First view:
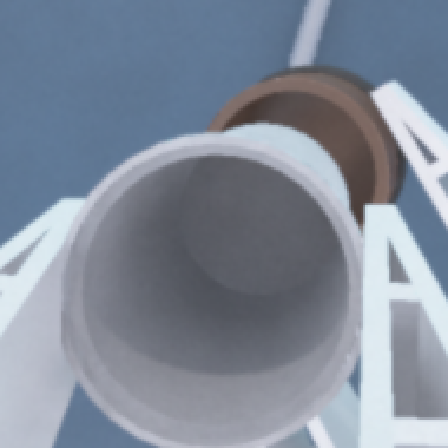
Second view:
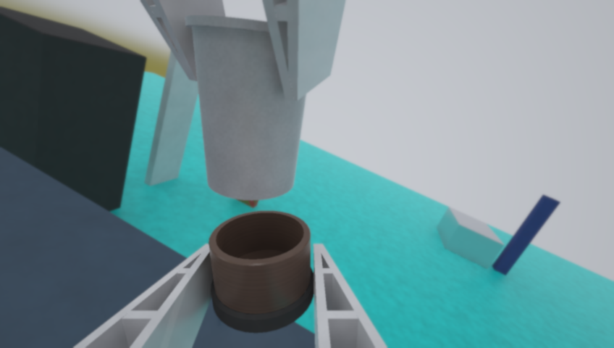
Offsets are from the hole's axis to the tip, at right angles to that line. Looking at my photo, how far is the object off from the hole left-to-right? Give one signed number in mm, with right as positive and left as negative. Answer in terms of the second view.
-1.9 mm

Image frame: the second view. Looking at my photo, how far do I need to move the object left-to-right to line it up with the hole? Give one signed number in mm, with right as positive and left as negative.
+1.9 mm

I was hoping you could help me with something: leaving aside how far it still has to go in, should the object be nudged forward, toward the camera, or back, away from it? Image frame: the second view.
back

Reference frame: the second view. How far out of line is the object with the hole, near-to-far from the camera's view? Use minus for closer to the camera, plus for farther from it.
-1.4 mm

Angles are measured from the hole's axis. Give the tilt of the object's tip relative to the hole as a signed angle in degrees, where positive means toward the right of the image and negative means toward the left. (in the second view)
-4.8°

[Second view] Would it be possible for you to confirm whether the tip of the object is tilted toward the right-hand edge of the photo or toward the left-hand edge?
It is tilted toward the left-hand edge.

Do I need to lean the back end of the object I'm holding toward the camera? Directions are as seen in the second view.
No.

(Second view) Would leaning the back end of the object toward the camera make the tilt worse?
Yes
